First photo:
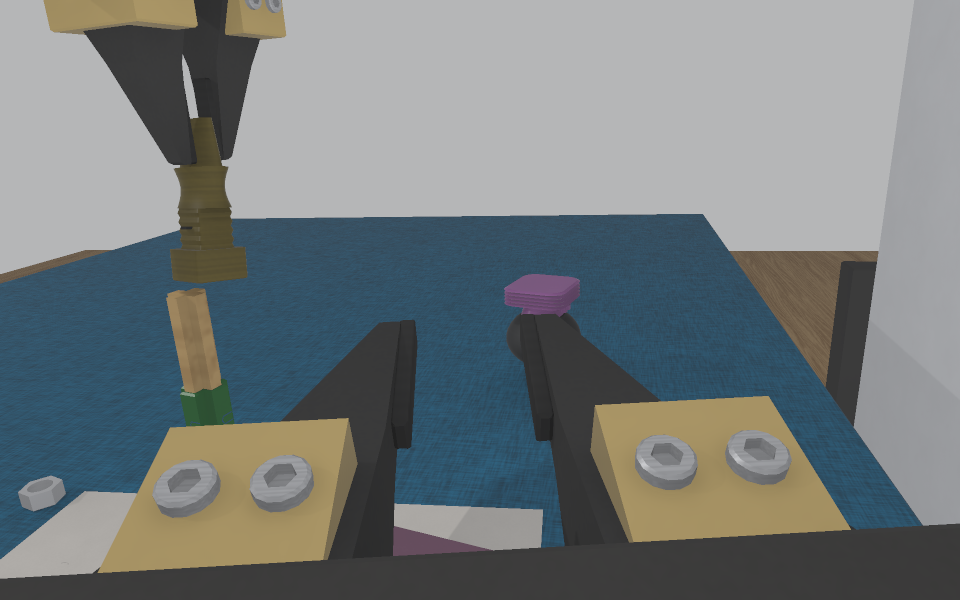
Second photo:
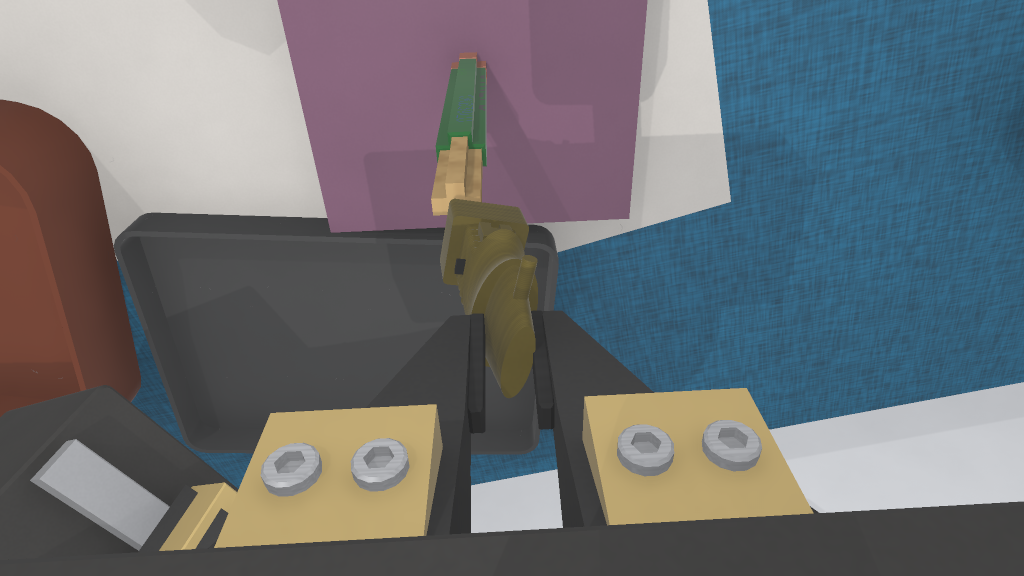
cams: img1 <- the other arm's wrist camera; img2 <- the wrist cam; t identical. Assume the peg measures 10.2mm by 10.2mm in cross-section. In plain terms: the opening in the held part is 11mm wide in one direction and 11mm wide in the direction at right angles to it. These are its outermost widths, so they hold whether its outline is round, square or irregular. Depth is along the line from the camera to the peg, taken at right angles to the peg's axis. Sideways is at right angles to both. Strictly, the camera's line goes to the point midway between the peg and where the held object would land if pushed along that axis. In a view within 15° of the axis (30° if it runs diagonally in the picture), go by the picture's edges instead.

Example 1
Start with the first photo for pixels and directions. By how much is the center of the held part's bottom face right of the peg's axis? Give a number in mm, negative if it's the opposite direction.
7

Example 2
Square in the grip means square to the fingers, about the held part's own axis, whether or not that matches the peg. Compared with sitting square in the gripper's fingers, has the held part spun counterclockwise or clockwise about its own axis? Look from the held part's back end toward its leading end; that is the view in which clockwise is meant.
clockwise

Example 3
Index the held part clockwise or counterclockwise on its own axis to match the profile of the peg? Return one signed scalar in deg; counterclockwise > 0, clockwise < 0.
14

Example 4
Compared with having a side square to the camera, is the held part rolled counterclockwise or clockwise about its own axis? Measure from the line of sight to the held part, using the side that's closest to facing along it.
counterclockwise

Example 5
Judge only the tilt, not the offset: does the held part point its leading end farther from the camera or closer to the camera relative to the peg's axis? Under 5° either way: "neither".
closer

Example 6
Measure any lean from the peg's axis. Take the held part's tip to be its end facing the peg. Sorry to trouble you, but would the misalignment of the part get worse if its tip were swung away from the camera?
No

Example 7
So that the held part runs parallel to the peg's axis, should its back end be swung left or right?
left
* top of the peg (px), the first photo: x=186, y=293
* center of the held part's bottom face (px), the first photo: x=210, y=279
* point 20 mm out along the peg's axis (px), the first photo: x=172, y=222
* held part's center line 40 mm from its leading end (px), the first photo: x=197, y=133
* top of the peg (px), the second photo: x=456, y=206
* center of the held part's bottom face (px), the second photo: x=479, y=235
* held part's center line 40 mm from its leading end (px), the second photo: x=513, y=348
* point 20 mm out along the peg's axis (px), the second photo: x=452, y=253
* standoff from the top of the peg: 3 mm
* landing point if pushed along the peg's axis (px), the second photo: x=480, y=228
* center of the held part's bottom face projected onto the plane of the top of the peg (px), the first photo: x=212, y=290

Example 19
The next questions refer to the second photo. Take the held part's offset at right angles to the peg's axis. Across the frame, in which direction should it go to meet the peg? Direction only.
left
